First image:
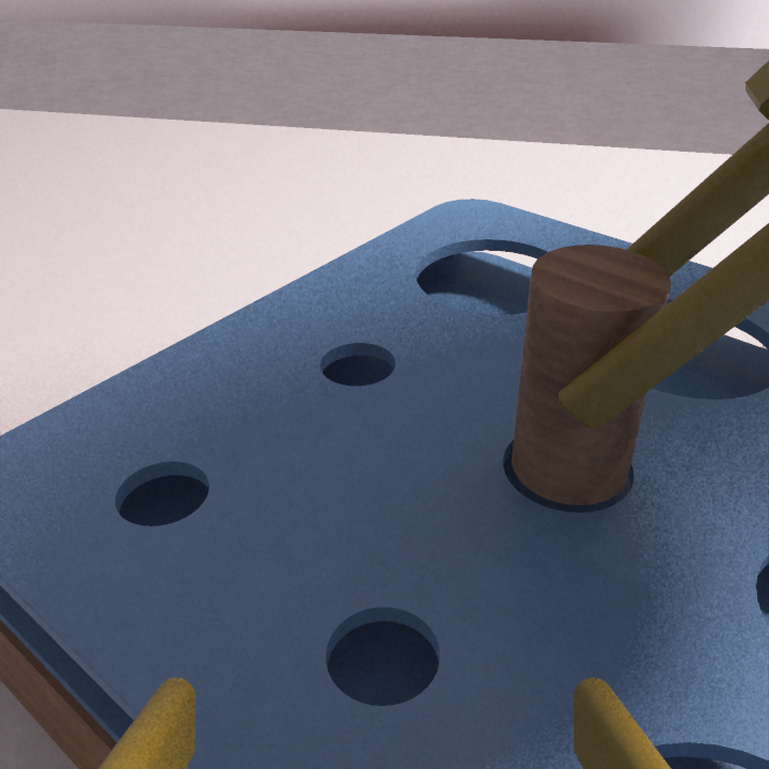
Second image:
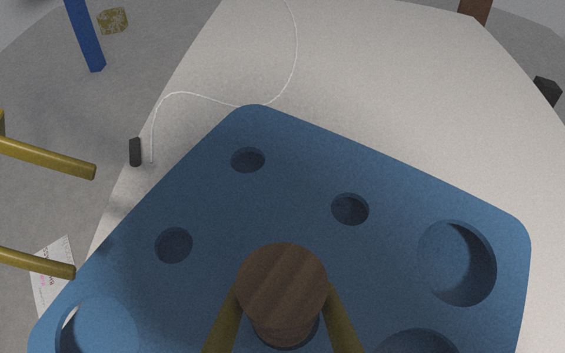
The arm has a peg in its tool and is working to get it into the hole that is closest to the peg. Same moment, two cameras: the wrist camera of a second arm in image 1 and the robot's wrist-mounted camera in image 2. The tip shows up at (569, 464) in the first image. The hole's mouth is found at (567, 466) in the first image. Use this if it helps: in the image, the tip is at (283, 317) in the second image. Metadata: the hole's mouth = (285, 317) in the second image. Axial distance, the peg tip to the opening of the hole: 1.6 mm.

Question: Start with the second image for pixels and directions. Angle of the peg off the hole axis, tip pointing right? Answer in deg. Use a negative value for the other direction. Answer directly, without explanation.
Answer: +0.4

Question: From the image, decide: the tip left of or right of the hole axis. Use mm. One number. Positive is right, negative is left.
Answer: -1.0

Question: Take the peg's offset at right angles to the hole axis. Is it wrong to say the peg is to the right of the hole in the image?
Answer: Yes
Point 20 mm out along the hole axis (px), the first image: (578, 401)
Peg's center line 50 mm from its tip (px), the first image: (599, 282)
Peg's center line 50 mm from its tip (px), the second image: (281, 285)
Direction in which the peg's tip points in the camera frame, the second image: [0.01, 0.62, 0.79]
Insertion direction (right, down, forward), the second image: [0.00, 0.62, 0.79]
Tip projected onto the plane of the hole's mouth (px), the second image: (283, 318)
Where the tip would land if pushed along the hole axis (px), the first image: (568, 469)
